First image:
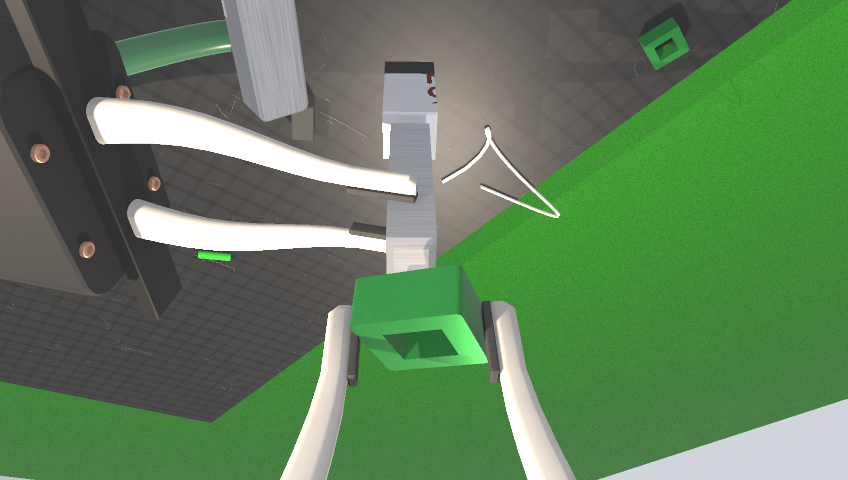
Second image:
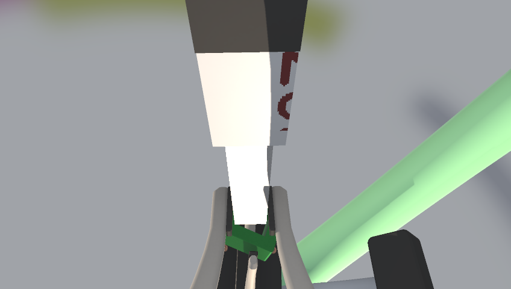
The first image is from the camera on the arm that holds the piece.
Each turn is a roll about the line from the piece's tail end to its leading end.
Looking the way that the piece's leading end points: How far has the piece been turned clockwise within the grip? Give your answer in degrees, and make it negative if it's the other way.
-18
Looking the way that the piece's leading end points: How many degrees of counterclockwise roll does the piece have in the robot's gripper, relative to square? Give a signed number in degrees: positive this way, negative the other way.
+18
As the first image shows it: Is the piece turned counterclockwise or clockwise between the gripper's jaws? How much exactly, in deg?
18° counterclockwise
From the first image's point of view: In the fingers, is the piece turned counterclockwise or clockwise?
counterclockwise
